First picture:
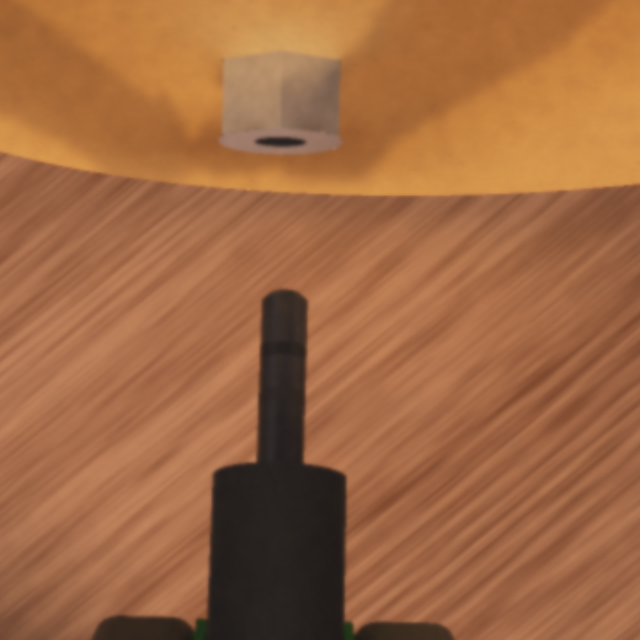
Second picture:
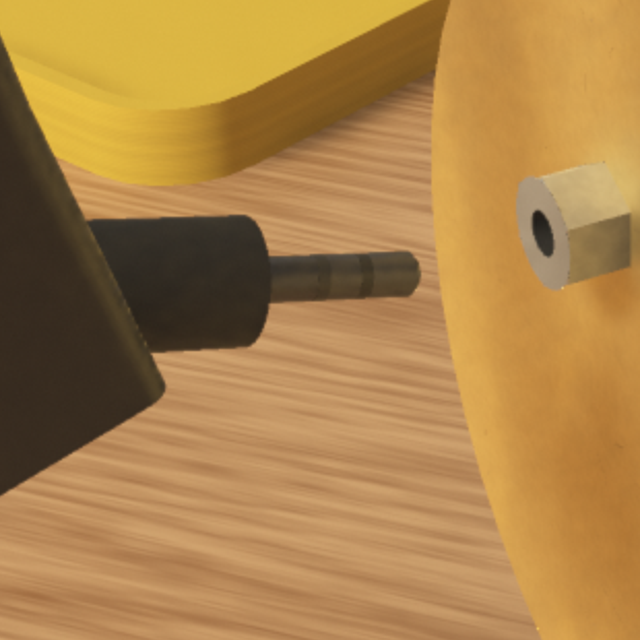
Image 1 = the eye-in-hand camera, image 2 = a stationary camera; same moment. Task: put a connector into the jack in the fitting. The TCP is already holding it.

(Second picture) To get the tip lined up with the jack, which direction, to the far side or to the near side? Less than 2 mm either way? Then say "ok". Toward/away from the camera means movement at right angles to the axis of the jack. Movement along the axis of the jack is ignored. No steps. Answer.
ok

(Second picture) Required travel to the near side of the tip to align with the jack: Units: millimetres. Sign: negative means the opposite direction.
-0.5

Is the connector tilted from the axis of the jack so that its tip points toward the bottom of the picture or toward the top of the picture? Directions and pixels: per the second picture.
down

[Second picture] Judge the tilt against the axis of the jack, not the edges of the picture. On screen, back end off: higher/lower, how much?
Higher, 12°

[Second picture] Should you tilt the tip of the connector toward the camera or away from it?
toward
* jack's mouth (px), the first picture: [280, 141]
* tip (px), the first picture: [285, 294]
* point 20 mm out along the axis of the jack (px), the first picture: [274, 408]
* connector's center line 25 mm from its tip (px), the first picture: [275, 628]
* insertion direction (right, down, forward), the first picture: [0.02, -1.00, -0.01]
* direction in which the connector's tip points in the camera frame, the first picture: [0.03, -0.97, 0.23]
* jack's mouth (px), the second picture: [543, 233]
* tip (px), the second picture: [413, 273]
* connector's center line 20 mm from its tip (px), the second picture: [166, 284]
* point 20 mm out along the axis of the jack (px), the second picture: [306, 300]
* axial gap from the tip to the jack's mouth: 11.5 mm
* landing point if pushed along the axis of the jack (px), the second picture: [546, 235]
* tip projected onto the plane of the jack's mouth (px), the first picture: [288, 141]
